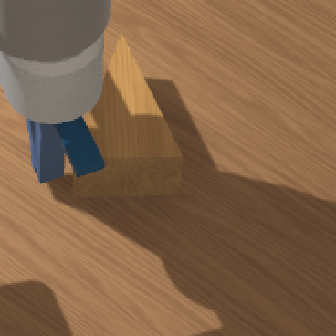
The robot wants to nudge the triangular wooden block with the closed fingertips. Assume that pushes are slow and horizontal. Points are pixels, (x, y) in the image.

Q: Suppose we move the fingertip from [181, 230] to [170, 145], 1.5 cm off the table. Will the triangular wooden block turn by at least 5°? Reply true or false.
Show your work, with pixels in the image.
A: In the image, it goes mostly up.
The center of mass is at [124, 134]. Projected to the push's height, it's at [124, 139].
The push's line passes right of the center of mass.
Pushing up, right of the center of mass, turns it counterclockwise.
Answer: true
